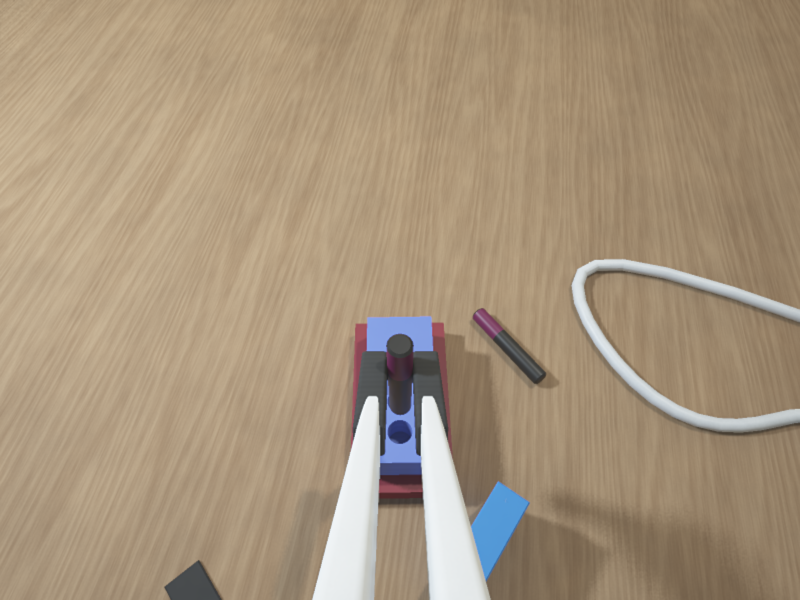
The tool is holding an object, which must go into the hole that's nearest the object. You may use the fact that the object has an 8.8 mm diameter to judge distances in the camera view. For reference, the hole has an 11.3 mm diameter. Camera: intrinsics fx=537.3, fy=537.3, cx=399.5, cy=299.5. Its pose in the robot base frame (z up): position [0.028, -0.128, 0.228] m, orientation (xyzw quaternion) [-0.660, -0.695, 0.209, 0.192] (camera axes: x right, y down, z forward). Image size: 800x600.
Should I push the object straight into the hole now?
Yes. It's lined up and straight, so guide it straight in.
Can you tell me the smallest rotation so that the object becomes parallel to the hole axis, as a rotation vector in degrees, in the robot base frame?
[0, 0, 0]
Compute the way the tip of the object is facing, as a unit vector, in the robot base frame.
[0.00, -0.01, -1.00]
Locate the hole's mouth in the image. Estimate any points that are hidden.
[399, 431]
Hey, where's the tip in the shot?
[400, 405]
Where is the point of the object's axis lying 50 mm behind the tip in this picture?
[399, 346]
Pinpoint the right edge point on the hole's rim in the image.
[412, 431]
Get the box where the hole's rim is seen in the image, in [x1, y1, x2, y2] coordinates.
[387, 419, 412, 444]
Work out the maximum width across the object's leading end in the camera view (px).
17 px
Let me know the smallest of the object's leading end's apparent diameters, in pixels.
16 px
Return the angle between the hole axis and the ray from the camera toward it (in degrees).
19°
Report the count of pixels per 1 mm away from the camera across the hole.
2.2
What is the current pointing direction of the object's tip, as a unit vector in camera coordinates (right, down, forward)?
[0.00, 0.54, 0.84]
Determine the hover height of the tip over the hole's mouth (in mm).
32.5 mm
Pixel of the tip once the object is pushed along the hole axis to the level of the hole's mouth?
[400, 433]
